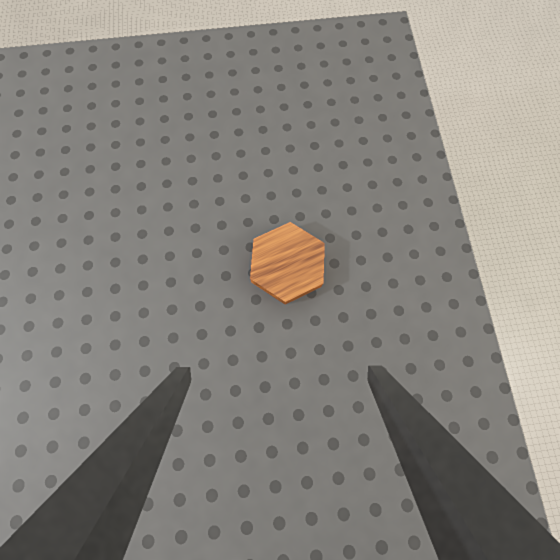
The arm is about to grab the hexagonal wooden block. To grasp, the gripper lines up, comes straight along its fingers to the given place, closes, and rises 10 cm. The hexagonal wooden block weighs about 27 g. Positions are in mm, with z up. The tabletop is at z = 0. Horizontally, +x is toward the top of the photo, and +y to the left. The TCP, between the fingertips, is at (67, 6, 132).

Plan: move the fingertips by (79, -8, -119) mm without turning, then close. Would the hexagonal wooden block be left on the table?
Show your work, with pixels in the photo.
Open fingertips: (246, 267) and (332, 266)
Their height above the table: 12 mm
Way in: clear.
The fingers overlap it by 5 mm from their tips.
Width at the pads: 60 mm
Once gripped, the pads press on it head-on.
Weight: about 27 g
Center of mass: (287, 263)
The pads can hold that.
Answer: No.

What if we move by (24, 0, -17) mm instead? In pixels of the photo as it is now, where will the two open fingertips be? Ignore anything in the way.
(203, 319) and (354, 318)

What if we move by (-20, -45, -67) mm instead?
(294, 402) and (414, 401)

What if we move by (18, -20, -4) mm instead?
(243, 329) and (409, 328)

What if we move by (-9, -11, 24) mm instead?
(202, 406) and (422, 404)

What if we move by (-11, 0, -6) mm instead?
(193, 399) and (365, 397)

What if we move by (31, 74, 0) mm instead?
(21, 298) and (189, 297)

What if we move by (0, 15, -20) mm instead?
(170, 370) and (324, 369)
